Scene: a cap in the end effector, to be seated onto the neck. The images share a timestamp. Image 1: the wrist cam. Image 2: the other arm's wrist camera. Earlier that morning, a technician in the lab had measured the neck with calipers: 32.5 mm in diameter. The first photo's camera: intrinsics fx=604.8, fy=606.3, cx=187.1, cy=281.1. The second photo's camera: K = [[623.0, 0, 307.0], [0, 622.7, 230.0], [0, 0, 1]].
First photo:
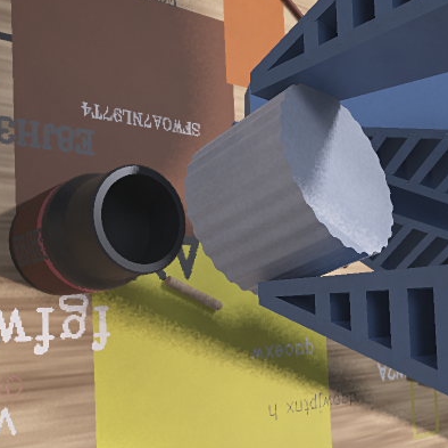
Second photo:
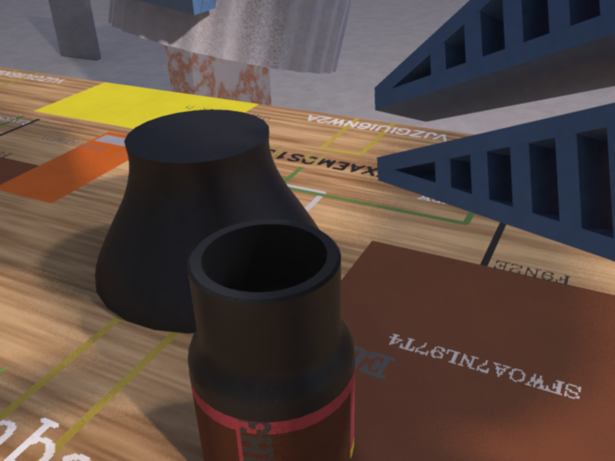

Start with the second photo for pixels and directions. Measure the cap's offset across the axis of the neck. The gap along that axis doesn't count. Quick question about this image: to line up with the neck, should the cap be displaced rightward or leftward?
It should be displaced rightward.
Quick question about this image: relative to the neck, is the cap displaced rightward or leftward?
It's displaced leftward.
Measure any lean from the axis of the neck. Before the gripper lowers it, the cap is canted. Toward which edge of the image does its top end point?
Right
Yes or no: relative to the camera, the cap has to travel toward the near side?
No
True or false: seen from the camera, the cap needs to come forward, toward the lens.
False
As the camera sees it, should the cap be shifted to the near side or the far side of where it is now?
the far side
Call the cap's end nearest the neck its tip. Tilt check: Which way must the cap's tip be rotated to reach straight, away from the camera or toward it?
The tip must be rotated 7° away from the camera.
